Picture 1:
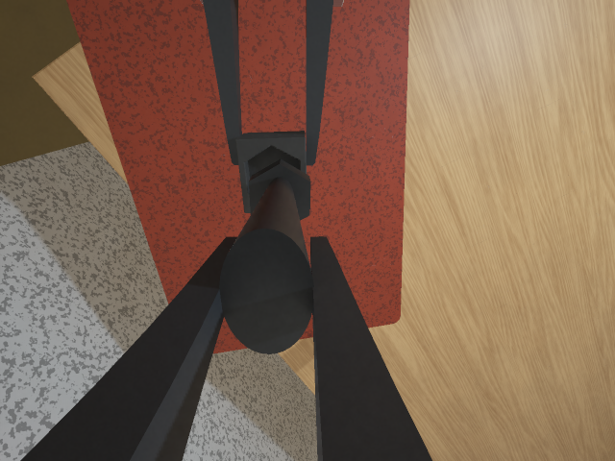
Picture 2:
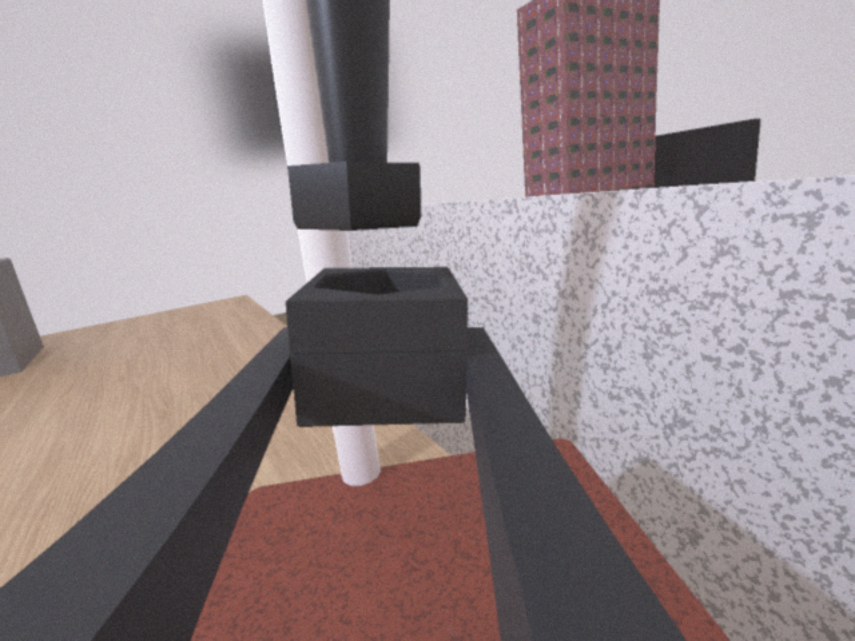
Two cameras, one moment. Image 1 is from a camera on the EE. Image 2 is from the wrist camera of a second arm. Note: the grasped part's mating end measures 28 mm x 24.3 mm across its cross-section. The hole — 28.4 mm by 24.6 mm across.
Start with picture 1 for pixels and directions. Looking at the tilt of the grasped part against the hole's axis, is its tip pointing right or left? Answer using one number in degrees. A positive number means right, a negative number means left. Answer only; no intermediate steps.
-1

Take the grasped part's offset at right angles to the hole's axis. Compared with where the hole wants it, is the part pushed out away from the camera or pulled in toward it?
Pushed out

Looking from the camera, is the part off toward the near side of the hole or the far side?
Far side

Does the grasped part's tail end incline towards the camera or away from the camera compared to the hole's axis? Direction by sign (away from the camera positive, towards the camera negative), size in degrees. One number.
-1
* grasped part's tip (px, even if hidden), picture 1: (281, 190)
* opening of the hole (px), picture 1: (273, 177)
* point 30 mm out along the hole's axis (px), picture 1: (267, 197)
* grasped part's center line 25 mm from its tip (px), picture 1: (278, 210)
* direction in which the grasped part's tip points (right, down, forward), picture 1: [-0.04, -0.40, 0.92]
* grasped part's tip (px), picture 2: (362, 225)
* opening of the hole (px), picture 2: (382, 279)
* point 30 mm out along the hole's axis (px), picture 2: (377, 121)
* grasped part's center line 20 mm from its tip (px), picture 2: (356, 120)
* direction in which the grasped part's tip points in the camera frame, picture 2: [0.02, 0.96, 0.28]
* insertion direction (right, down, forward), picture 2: [0.00, 0.96, 0.27]
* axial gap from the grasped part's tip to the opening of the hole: 10.7 mm
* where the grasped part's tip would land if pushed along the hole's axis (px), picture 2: (364, 277)
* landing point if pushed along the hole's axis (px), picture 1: (282, 183)

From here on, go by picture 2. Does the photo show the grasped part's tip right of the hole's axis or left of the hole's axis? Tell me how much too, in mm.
3.7 mm left

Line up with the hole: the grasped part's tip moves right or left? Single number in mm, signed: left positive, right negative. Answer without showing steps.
-3.7
